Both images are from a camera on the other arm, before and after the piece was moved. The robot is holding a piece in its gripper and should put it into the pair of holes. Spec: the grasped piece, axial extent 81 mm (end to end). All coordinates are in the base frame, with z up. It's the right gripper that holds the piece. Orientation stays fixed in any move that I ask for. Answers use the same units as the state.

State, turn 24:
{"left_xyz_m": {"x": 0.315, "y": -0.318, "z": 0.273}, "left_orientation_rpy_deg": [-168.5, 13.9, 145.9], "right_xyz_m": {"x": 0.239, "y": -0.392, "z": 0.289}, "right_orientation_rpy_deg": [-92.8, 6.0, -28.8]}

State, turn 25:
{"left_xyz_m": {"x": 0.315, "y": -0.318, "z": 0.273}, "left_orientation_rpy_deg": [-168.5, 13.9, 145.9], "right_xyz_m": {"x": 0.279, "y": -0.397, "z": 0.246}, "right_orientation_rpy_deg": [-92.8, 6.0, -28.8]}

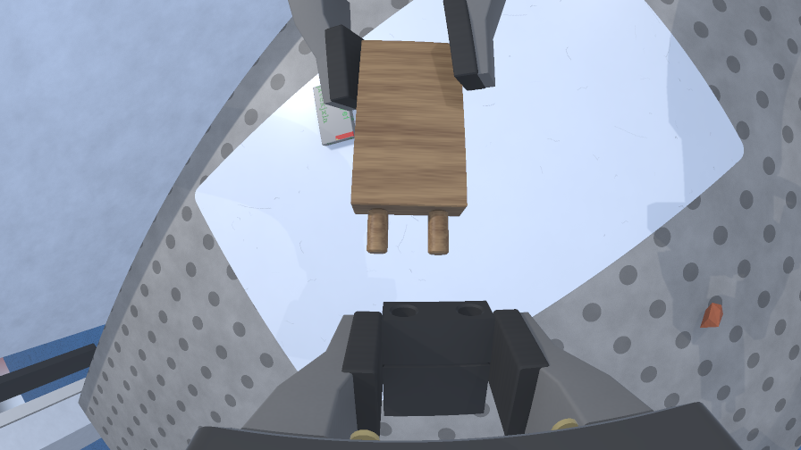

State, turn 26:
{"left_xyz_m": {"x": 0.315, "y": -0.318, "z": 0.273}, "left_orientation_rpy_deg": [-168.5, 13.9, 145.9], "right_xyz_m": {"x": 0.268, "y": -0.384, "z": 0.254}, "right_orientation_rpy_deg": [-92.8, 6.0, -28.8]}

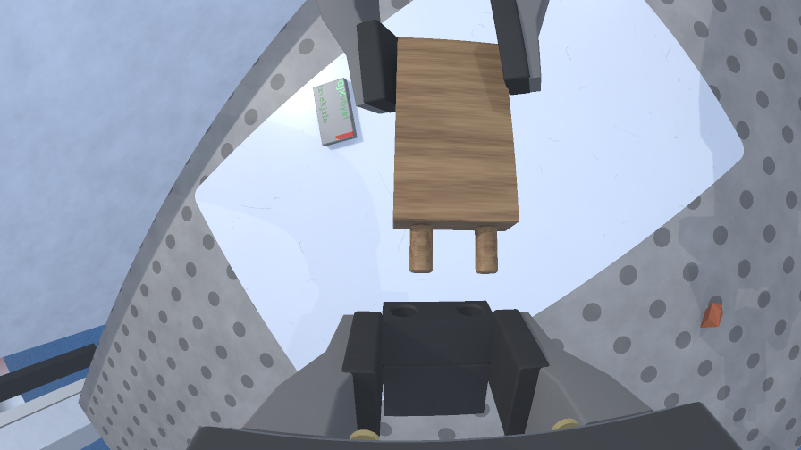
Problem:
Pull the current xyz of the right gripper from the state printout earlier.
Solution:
{"x": 0.268, "y": -0.384, "z": 0.254}
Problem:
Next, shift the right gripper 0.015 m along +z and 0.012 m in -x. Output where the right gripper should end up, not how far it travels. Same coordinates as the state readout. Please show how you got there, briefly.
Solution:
Now at {"x": 0.268, "y": -0.384, "z": 0.254}
Move by {"x": -0.012, "y": 0.000, "z": 0.015}
x: 0.268 - 0.012 = 0.256
y: -0.384 + 0.000 = -0.384
z: 0.254 + 0.015 = 0.269
Answer: {"x": 0.256, "y": -0.384, "z": 0.269}
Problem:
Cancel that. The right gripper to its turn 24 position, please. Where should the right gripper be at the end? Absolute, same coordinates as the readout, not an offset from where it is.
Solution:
{"x": 0.239, "y": -0.392, "z": 0.289}
